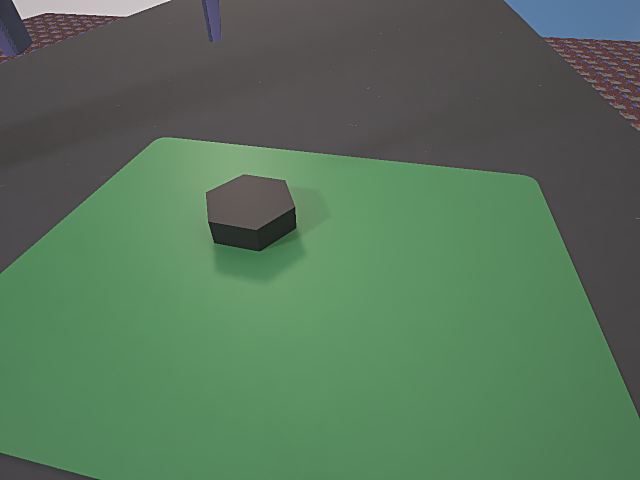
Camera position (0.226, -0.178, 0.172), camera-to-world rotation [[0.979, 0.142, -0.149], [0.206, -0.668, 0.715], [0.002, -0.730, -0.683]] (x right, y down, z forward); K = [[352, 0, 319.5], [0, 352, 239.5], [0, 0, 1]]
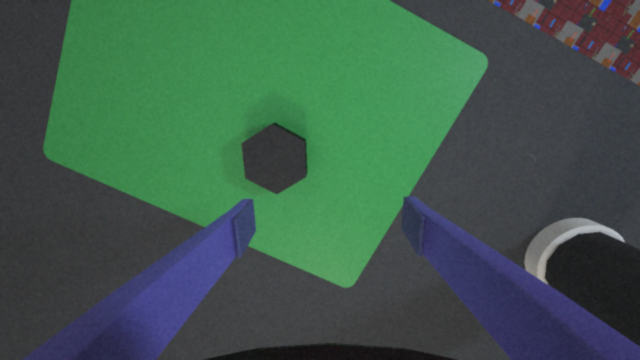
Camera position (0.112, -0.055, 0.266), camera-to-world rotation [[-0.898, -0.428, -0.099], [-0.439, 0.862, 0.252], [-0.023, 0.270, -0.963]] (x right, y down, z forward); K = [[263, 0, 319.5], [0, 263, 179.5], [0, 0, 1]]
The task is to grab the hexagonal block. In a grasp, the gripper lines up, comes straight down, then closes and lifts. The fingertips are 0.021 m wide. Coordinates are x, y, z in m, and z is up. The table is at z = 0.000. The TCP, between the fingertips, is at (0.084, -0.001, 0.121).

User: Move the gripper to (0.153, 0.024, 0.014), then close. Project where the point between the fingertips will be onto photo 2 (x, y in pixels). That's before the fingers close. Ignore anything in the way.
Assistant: (253, 162)

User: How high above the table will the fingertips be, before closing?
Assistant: 0.014 m

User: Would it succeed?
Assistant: No.

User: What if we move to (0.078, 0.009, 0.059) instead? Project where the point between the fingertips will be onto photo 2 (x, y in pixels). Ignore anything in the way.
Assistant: (329, 196)

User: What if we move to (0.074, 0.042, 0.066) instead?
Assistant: (314, 235)
